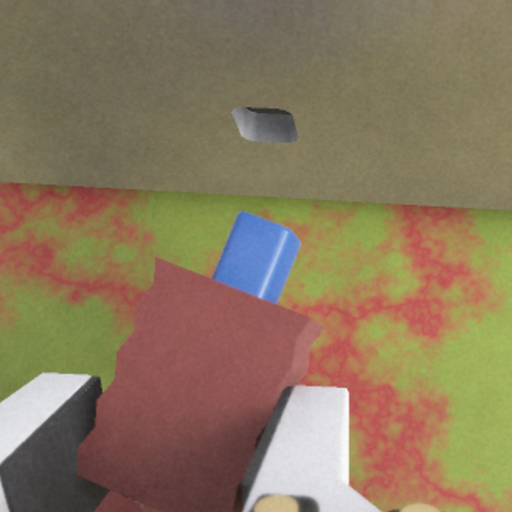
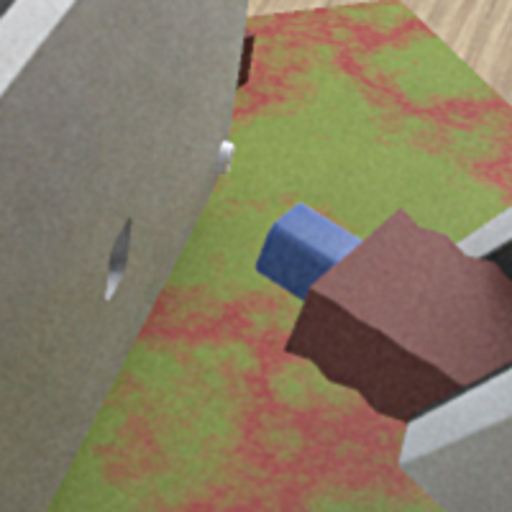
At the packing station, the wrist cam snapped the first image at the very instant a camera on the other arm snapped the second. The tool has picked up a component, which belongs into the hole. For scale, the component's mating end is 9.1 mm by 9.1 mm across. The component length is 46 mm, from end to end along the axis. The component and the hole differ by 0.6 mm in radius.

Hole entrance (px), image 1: [266, 125]
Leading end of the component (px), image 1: [271, 226]
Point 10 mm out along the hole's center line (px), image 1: [259, 178]
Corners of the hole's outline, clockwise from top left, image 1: [229, 106], [291, 109], [300, 143], [243, 140]
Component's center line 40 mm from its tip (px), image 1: [175, 465]
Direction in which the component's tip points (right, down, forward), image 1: [0.37, -0.93, 0.01]
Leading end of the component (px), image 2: [277, 236]
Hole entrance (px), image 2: [119, 258]
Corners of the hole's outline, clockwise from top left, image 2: [132, 210], [127, 267], [105, 306], [110, 249]
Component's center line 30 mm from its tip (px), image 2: [456, 350]
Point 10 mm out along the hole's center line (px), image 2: [183, 274]
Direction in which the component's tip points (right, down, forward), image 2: [-0.76, -0.56, 0.32]
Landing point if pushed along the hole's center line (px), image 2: [132, 202]
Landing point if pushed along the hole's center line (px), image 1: [285, 101]
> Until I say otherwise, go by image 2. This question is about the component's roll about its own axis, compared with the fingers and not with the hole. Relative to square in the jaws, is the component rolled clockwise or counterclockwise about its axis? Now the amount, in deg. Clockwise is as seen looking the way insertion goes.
Counterclockwise, 1°
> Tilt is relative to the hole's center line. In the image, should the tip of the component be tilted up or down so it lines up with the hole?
down
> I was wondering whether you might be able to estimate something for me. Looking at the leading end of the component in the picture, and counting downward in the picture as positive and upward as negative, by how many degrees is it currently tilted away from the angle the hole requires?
-18°
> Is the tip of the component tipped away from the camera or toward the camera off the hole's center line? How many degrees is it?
Away, 9°
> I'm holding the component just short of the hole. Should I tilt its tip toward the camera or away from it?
Toward the camera.
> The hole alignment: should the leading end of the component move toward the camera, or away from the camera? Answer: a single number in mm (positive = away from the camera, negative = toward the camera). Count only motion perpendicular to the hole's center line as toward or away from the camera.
0.5
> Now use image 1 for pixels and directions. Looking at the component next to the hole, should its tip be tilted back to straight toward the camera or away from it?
Its tip should be tilted back away from the camera.
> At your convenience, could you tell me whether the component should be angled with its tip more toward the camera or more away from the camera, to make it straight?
Away
